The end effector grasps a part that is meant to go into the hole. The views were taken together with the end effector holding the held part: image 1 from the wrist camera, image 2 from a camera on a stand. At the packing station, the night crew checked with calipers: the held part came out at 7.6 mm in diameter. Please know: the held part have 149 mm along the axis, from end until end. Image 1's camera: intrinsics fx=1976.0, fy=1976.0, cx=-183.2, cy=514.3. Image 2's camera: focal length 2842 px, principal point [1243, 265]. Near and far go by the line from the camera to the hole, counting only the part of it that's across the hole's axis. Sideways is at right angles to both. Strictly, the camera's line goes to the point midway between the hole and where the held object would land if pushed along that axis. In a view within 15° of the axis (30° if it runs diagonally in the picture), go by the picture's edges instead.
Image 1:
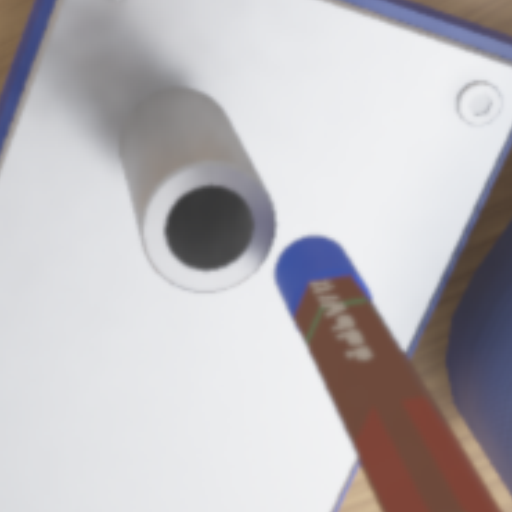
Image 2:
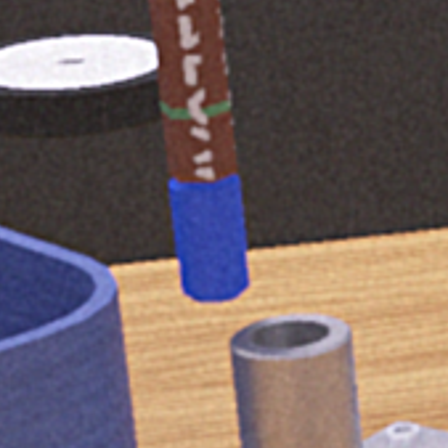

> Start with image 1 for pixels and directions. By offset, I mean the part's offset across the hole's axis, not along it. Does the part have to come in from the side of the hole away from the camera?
Yes
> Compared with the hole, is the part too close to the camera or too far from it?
Too far
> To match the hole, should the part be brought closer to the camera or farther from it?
Closer
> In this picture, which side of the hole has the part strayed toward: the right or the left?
It has strayed toward the right.
